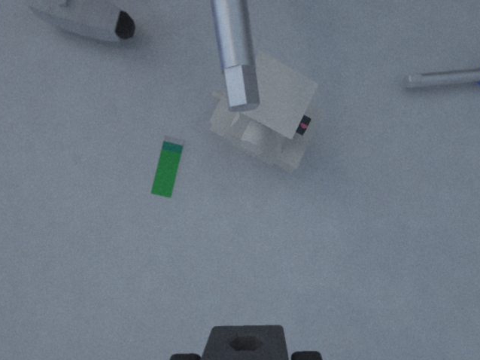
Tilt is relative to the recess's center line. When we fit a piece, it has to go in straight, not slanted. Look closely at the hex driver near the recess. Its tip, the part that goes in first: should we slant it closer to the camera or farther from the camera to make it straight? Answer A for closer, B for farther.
A
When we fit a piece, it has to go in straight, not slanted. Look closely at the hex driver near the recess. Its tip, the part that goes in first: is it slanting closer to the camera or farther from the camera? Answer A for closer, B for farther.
B
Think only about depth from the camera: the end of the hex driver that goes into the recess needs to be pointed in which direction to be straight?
Toward the camera
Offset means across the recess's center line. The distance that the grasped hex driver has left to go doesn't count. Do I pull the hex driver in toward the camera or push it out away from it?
Pull it in toward the camera, 2.7 mm.
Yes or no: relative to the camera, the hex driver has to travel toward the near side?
Yes
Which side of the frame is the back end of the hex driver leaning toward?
Left
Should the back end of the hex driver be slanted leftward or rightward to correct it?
It should be slanted rightward.
